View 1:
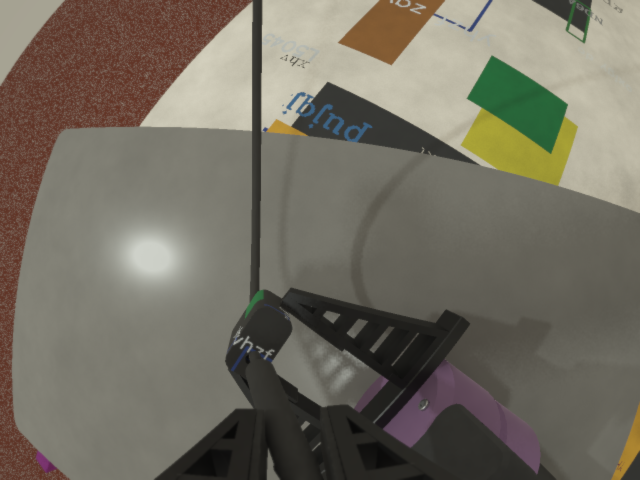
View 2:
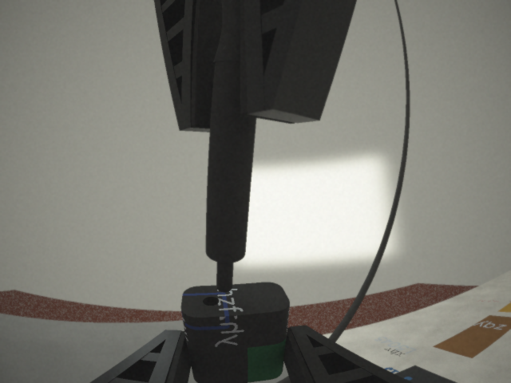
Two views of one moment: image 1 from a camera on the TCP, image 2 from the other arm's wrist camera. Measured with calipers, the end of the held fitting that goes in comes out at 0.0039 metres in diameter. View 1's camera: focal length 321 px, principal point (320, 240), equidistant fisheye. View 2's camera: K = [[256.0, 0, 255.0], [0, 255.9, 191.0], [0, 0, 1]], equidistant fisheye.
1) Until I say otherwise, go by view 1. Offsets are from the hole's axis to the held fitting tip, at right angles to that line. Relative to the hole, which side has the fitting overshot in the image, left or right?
Right

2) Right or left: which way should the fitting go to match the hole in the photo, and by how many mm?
Left, 1.2 mm

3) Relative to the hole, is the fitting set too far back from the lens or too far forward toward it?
Too far forward toward the lens, 3.3 mm.

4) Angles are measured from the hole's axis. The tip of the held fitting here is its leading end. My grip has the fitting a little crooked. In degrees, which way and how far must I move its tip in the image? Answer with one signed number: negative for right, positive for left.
-10°

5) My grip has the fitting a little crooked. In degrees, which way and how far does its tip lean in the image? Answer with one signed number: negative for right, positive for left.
10°

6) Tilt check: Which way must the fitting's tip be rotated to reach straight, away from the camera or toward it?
The tip must be rotated 2° away from the camera.

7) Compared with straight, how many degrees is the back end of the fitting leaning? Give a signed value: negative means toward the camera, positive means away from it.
+2°
